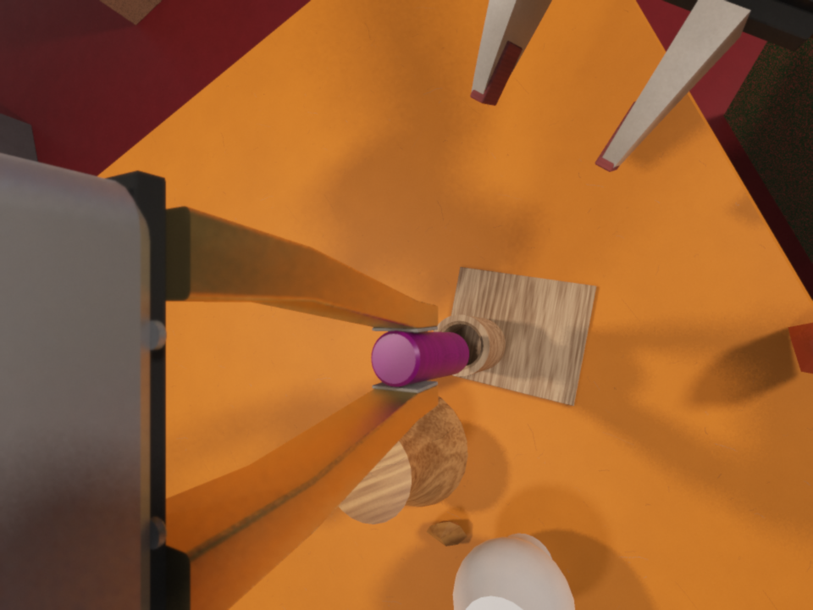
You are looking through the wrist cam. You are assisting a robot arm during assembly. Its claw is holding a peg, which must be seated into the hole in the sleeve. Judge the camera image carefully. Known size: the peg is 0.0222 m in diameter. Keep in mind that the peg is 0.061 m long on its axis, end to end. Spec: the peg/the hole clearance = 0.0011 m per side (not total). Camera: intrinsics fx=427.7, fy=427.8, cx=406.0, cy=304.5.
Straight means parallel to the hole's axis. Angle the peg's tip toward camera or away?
away

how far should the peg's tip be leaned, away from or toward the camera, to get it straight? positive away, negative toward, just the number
+3°

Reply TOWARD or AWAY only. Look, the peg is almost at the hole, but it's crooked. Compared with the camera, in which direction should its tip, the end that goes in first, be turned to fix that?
AWAY

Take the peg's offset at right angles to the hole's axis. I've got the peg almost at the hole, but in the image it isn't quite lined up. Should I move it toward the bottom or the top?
top

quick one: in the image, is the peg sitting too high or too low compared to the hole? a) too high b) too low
b

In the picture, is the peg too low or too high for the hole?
It's too low in the picture.
